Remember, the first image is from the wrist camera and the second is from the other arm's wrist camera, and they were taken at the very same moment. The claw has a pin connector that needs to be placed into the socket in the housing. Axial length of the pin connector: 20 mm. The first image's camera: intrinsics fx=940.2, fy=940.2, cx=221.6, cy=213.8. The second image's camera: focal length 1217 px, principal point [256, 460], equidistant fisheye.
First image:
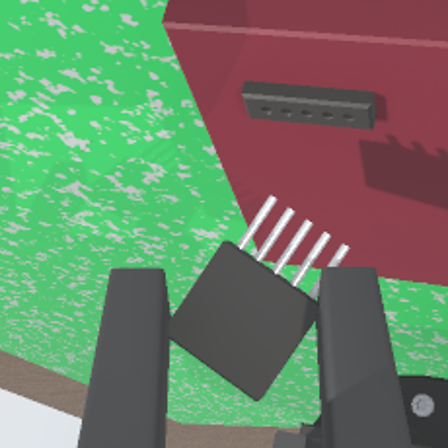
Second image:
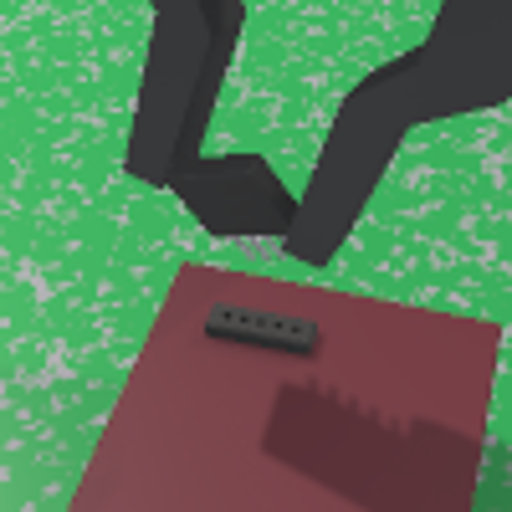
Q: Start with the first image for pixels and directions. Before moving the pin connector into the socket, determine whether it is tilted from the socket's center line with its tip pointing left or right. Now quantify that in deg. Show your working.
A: Tip at [309, 221]
20 mm back along its center line: [213, 363]
If it were straight, that would be at [275, 388]
The difference has a component of 66.9 px left
At about 8.92 px/mm, that's 66.9 / 8.92 = 7.5 mm
Its rear end leans asin(7.5 / 20) = 22° that way, so its tip points right
Final answer: 22° right
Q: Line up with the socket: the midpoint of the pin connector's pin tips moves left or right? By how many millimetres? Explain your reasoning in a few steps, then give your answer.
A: Tip at [309, 221], socket at [307, 113]
Gap along the axis ≈ 13.7 mm
Pushed straight in, it lands at [330, 120]
Its miss has a component of 24.4 px right
Scale that way ≈ 8.25 px/mm
Offset = 24.4 / 8.25 = 3.0 mm
Final answer: 3.0 mm left
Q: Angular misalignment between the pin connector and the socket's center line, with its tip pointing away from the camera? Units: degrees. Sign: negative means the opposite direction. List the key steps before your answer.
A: If it were straight, the pin connector would be seen about 67° from end-on
It's seen about 89° from end-on
Its rear end leans 89 - 67 = 22° away from the camera, so its tip points towards the camera
Final answer: -22
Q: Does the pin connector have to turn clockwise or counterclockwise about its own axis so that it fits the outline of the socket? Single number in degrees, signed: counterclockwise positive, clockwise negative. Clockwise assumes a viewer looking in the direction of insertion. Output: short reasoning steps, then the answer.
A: Across its tip, its midline runs from [270, 195] to [349, 248]
Matched to the socket, that would run from [272, 196] to [348, 247]
So it's rolled about 9° clockwise
Final answer: 9
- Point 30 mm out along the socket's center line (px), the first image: [255, 348]
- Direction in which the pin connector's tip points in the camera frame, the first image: [0.56, -0.83, -0.03]
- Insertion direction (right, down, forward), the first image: [0.22, -0.90, 0.38]
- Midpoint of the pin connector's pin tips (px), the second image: [282, 257]
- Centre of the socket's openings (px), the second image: [261, 322]
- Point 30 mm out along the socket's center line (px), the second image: [269, 152]
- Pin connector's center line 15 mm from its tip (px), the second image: [230, 191]
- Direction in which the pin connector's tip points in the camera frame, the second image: [0.47, 0.46, 0.76]
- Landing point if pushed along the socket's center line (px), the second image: [278, 330]
